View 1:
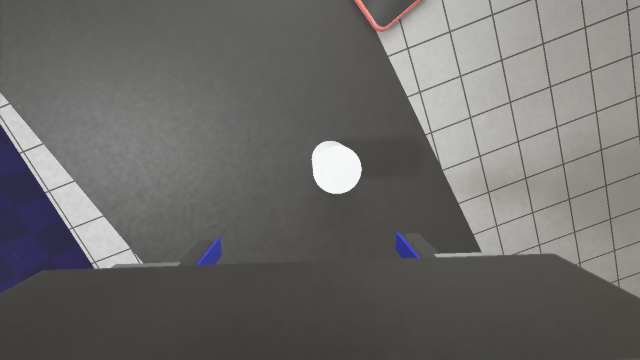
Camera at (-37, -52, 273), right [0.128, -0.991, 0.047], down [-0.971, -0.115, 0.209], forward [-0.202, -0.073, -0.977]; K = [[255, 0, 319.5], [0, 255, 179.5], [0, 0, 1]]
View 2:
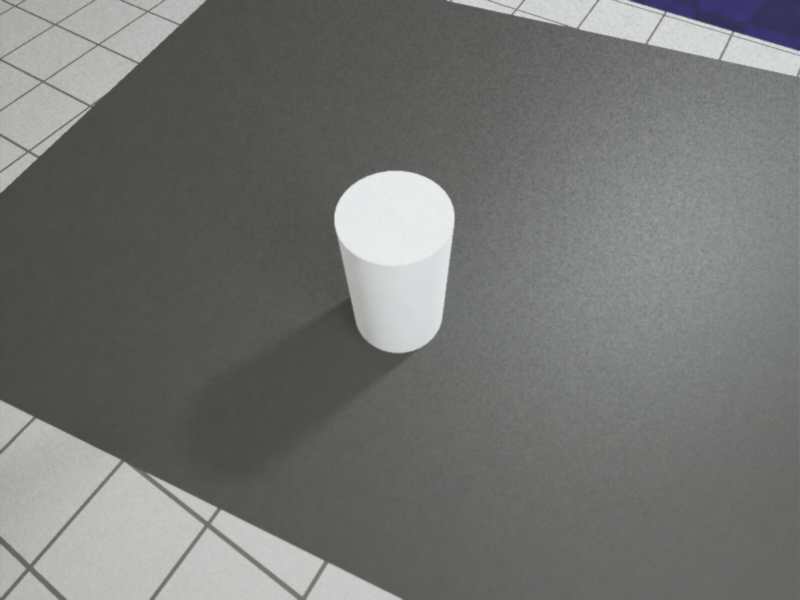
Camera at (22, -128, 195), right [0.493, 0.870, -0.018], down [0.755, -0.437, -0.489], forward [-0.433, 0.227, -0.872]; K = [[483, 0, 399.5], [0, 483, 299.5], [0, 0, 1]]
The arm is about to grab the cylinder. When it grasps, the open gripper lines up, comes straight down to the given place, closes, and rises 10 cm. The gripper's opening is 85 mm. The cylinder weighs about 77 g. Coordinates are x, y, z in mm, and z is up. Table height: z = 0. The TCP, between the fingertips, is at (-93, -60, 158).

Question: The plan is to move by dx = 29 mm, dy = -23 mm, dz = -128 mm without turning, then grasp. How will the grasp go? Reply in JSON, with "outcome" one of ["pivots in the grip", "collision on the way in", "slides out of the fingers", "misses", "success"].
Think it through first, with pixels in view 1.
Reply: Open fingertips: (291, 158) and (379, 157)
Their height above the table: 30 mm
Way in: clear.
The fingers overlap it by 39 mm from their tips.
Width at the pads: 39 mm
Once gripped, the pads press on it about 5° from head-on.
Weight: about 77 g
Center of mass: (333, 163), 5 mm horizontally from the middle of where it's gripped
The pads can hold that.
Answer: {"outcome": "success"}
